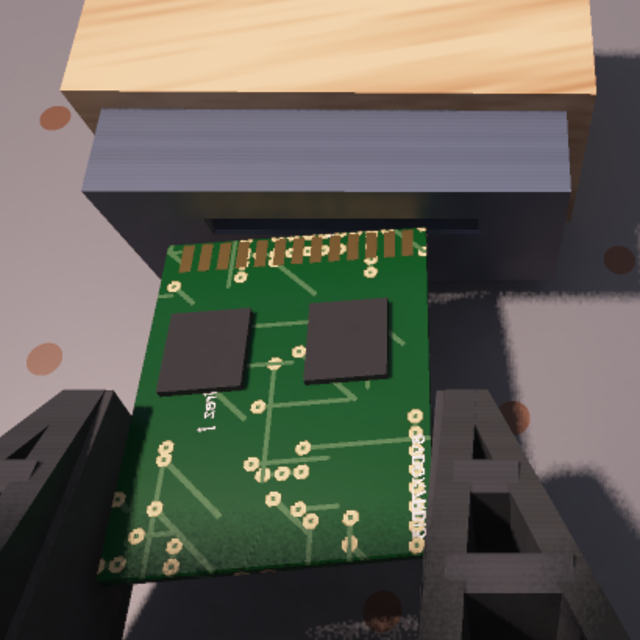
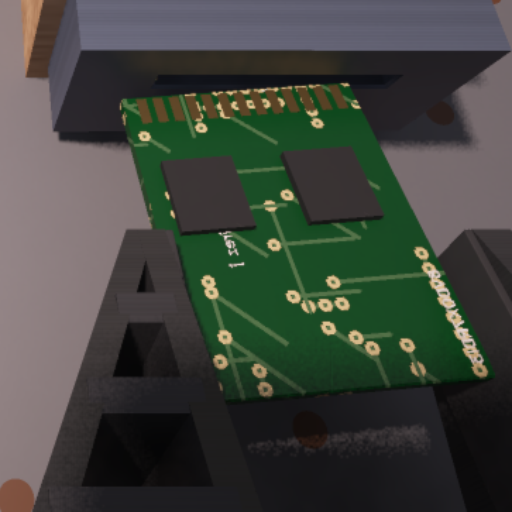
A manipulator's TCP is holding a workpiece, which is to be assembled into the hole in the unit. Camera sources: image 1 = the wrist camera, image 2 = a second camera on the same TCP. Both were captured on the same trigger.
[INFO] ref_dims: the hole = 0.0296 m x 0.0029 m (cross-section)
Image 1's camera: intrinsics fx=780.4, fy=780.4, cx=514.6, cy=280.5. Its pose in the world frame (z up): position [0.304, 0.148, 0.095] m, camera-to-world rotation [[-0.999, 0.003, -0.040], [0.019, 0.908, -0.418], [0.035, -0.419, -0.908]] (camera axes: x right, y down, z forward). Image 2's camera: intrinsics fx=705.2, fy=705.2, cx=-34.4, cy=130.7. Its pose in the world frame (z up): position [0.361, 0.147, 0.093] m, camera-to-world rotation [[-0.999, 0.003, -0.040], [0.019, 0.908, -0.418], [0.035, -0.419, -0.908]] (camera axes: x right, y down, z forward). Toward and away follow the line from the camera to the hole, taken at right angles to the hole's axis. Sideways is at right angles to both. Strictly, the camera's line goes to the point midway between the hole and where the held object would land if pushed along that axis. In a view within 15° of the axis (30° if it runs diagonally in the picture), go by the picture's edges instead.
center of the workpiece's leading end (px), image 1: (299,239)
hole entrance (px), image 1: (346,226)
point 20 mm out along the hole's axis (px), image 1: (332,400)
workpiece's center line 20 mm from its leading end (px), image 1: (284,400)
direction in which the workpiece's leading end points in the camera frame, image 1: [-0.08, -0.81, 0.58]
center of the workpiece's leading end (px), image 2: (233,93)
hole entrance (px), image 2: (275,81)
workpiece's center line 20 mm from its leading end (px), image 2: (289,239)
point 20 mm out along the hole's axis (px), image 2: (311,238)
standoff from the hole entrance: 1.2 mm
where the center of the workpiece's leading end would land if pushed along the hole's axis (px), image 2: (231,85)
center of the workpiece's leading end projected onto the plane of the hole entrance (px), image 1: (300,230)
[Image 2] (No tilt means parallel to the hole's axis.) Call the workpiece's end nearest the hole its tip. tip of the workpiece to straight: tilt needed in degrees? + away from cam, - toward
-8°
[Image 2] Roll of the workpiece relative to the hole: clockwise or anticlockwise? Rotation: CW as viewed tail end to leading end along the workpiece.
anticlockwise
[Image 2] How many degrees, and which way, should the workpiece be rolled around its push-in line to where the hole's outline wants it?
2° clockwise.
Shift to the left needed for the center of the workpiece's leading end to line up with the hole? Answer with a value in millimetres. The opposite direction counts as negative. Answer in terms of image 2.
-5.1
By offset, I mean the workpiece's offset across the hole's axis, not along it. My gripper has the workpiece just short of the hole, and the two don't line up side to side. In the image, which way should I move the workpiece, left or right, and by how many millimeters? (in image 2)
Right, 5.1 mm
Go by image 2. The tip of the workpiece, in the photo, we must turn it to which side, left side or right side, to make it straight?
right
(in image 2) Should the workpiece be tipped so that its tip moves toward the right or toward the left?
Its tip should move toward the right.
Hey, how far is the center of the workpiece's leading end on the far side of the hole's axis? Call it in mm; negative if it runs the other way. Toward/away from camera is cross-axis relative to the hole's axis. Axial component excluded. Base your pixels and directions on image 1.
2.1
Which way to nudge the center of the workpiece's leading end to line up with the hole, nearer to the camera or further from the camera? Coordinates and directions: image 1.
nearer
